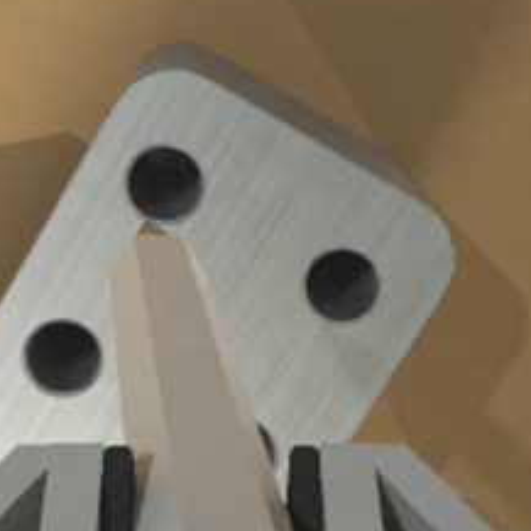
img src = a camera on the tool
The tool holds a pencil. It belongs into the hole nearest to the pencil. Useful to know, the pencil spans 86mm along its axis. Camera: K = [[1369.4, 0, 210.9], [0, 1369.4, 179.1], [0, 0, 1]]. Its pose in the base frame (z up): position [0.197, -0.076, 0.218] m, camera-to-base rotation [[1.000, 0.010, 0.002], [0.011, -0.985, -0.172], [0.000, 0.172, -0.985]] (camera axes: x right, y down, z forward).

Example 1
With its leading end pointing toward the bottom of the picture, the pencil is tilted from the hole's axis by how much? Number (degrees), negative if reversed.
-1.9

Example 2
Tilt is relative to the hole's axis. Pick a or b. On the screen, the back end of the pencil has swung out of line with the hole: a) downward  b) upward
a

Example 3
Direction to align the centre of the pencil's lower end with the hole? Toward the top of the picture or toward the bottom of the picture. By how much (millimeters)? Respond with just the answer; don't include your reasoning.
4.9 mm down

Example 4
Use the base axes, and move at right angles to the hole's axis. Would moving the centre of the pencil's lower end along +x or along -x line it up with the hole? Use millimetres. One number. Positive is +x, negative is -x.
0.0

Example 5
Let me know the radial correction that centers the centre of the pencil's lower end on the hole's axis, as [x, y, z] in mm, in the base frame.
[0.0, -4.9, 0.0]

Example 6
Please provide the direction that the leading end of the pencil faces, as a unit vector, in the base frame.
[-0.10, 0.03, -0.99]

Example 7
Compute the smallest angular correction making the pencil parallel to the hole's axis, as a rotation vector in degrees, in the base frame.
[-2, -6, 0]

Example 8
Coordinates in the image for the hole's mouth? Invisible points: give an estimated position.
[164, 184]

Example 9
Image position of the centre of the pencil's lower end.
[147, 225]

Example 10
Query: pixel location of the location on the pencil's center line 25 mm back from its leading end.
[164, 306]

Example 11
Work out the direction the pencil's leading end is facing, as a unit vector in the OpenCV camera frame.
[-0.10, -0.20, 0.97]

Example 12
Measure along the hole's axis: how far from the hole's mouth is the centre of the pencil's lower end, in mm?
Unclear from nearly end-on: roughly 40 to 58 mm. A look from the side would settle it.

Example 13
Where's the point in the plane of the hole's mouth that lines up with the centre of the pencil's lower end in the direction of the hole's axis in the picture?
[165, 146]

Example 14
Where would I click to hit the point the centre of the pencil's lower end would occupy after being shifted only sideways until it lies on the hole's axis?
[146, 278]
